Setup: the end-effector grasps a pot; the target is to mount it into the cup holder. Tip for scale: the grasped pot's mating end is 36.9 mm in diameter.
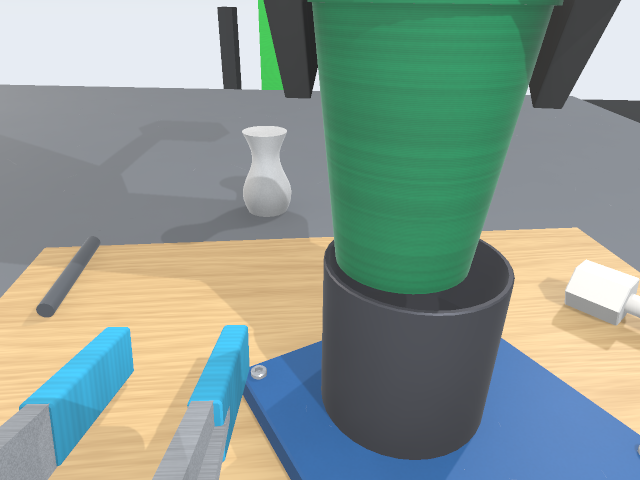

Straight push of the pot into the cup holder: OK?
Yes. It's lined up and straight, so guide it straight in.

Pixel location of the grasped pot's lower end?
[401, 257]

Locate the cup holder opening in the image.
[416, 259]

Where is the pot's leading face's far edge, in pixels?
[405, 229]

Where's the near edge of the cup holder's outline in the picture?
[412, 308]

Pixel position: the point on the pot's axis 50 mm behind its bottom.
[421, 69]

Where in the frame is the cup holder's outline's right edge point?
[508, 269]

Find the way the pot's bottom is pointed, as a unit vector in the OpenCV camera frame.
[-0.01, 0.89, 0.45]

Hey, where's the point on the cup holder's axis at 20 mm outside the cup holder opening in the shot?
[424, 192]

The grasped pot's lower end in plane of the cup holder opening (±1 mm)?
yes

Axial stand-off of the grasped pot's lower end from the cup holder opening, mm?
0 mm

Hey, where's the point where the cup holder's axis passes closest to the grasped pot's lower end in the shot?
[416, 258]

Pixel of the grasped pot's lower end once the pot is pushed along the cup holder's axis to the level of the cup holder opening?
[401, 258]
